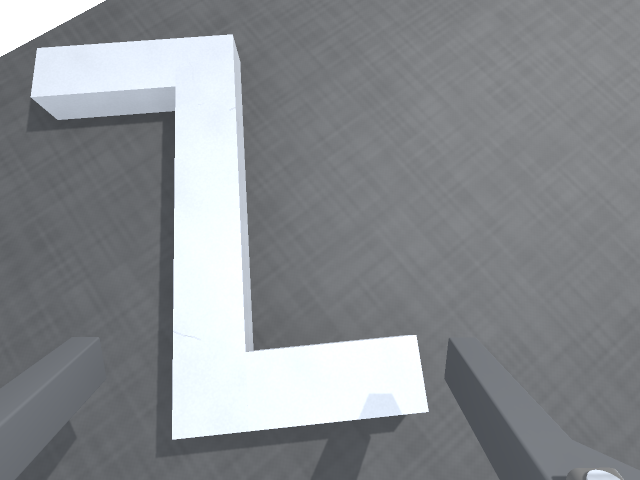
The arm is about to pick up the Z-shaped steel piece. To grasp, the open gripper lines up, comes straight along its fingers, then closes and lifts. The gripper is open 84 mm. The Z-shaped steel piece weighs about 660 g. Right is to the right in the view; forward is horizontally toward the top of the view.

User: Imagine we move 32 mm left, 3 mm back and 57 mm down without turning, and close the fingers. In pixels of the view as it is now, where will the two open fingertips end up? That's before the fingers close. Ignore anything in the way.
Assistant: (104, 357) and (317, 357)

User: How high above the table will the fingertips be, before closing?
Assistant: -17 mm

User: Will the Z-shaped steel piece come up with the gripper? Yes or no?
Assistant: No

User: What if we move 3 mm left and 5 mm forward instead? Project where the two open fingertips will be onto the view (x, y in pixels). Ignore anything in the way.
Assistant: (93, 337) and (432, 337)

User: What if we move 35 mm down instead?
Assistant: (162, 352) and (410, 352)
